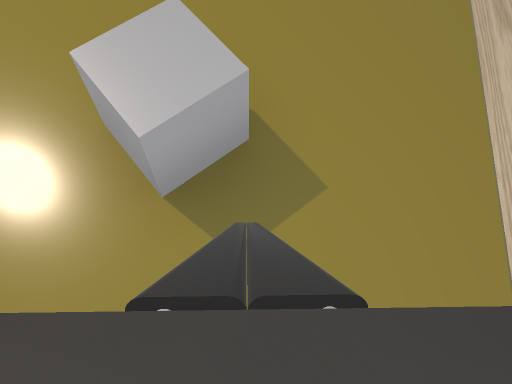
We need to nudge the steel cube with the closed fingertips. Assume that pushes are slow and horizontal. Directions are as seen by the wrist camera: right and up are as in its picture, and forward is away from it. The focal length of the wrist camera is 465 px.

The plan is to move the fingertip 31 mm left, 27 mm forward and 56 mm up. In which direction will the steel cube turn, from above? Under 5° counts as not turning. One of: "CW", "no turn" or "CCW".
no turn

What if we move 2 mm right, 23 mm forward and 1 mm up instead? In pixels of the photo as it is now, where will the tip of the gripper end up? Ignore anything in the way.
(251, 223)

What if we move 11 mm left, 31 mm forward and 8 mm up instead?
(220, 204)

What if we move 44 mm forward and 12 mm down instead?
(248, 249)

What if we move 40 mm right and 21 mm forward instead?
(350, 226)
